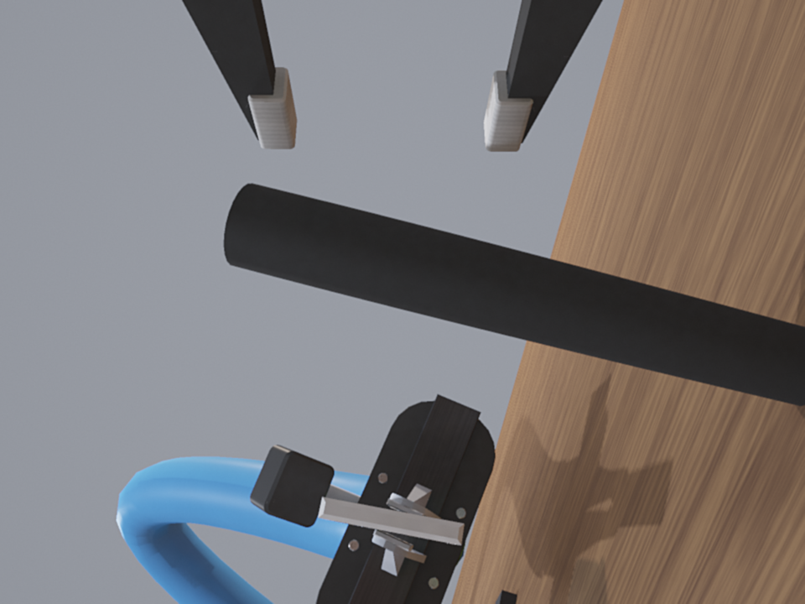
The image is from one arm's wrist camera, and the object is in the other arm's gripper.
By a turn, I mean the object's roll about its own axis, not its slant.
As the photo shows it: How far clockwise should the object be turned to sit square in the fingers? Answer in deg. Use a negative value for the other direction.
13
